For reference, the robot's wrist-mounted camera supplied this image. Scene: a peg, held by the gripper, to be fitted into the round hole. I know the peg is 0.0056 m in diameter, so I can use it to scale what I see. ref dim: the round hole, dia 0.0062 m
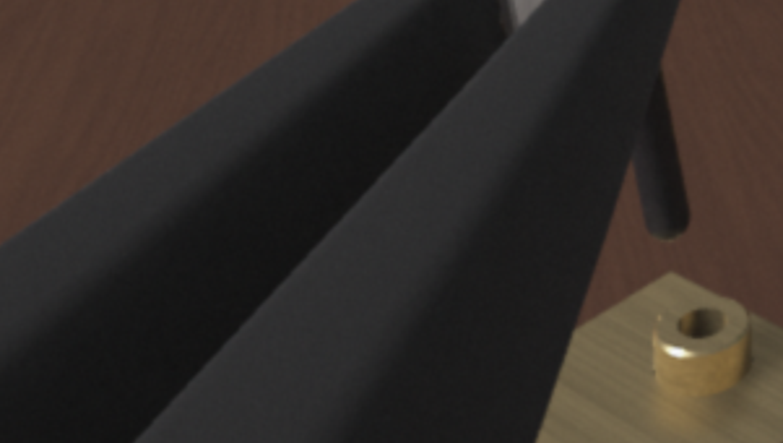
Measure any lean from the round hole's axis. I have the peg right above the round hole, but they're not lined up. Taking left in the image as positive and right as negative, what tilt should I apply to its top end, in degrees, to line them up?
-7°
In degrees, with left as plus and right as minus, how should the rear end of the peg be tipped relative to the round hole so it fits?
-7°
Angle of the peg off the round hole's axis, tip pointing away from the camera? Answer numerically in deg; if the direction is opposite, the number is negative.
-6
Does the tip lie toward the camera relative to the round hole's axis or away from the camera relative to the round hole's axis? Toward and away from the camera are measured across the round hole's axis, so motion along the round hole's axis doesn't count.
away
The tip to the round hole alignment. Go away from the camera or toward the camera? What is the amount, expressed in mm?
toward, 1.9 mm
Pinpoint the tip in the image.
(671, 237)
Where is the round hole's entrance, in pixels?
(702, 323)
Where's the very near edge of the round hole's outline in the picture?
(703, 338)
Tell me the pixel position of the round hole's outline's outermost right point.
(727, 319)
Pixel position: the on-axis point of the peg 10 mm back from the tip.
(656, 165)
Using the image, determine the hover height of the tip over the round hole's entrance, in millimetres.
11.8 mm
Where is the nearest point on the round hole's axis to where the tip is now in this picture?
(698, 242)
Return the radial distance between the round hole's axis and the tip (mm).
3.8 mm
